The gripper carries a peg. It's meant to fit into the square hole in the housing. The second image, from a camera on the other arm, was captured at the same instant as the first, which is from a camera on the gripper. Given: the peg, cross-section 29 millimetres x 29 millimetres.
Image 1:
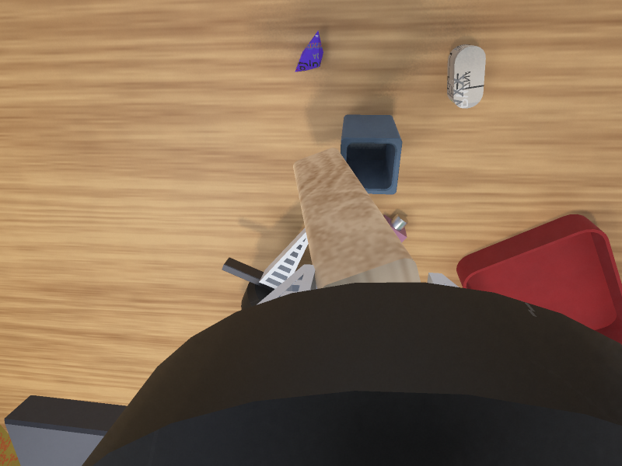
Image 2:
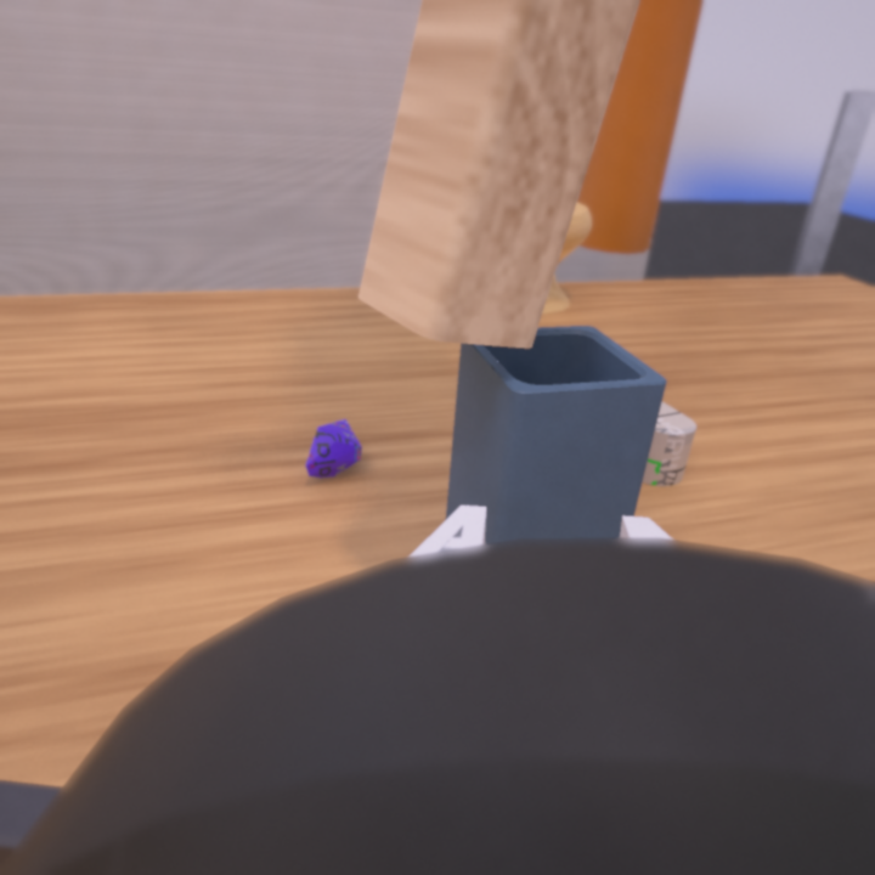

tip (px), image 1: (321, 176)
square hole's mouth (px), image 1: (369, 167)
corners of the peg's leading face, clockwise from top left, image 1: (291, 162), (337, 145), (350, 188), (307, 204)
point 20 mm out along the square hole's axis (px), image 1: (370, 179)
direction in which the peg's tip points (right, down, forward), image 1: [-0.11, -0.46, 0.88]
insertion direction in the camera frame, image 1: [0.10, -0.52, 0.85]
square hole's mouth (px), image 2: (558, 354)
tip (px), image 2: (444, 321)
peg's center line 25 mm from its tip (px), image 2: (476, 198)
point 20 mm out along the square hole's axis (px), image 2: (572, 268)
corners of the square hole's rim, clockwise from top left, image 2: (476, 334), (586, 329), (649, 376), (524, 384)
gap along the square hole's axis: 9.9 mm
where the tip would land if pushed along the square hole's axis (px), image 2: (441, 365)
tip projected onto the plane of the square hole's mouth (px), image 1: (323, 170)
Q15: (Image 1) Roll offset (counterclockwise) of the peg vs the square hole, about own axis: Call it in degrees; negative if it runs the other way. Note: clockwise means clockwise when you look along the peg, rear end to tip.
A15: 18
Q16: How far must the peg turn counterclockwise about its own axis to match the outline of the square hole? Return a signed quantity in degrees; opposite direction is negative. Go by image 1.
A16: -18
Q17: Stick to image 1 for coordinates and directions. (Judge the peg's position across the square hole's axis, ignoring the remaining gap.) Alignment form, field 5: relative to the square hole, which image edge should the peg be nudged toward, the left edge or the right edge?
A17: Right edge
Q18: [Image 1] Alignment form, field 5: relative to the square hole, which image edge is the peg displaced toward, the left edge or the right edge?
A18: Left edge
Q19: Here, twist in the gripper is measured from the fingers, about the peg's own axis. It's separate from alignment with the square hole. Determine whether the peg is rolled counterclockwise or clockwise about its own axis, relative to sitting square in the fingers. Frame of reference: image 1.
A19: counterclockwise
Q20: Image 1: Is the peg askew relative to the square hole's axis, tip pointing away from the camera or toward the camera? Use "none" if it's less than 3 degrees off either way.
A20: away
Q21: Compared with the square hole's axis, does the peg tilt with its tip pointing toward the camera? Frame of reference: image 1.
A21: no
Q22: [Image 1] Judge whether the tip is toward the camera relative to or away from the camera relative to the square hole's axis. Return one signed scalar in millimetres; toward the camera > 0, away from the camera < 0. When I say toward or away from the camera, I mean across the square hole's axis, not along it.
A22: -3.5
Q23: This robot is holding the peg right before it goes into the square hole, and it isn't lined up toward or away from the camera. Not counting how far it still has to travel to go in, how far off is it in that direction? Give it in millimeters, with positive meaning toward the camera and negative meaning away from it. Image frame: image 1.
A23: -3.5 mm
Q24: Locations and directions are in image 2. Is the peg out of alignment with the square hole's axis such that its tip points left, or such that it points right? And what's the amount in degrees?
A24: 10 degrees left
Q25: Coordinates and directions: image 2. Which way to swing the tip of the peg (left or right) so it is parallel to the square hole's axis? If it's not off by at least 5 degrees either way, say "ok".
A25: right
